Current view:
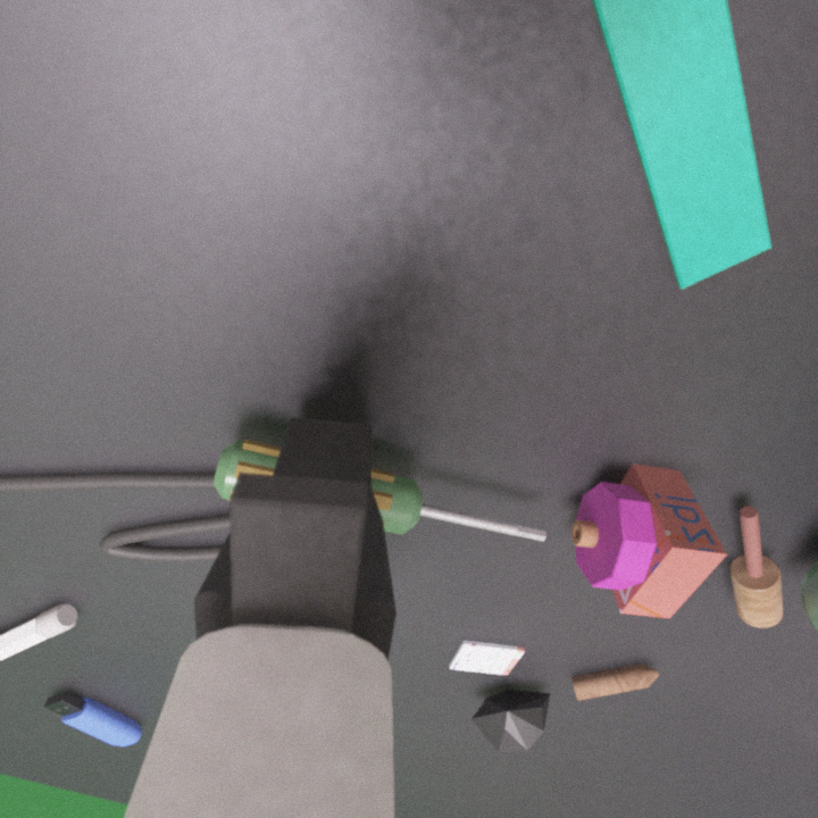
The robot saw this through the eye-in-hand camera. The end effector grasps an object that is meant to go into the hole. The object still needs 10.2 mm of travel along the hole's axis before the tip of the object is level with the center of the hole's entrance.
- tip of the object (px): (544, 535)
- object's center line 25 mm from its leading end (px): (470, 520)
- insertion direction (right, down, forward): [0.98, 0.15, 0.15]
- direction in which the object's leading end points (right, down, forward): [0.94, 0.24, 0.22]
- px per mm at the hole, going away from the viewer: 1.5
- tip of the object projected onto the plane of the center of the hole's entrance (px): (574, 539)
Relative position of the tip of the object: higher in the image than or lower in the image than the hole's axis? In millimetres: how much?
2.2 mm lower
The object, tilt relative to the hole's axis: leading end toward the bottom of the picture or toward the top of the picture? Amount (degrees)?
5° down
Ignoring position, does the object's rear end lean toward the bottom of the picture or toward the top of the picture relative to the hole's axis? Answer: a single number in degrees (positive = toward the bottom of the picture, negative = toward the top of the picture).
-5
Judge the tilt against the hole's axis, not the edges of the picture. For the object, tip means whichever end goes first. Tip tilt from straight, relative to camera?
5° away from the camera.
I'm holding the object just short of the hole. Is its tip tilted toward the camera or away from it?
Away from the camera.
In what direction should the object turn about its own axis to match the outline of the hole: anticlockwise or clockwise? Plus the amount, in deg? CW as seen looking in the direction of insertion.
Hard to tell from this view: somewhere between 15° clockwise and 31° anticlockwise. A closer look or another angle would help.
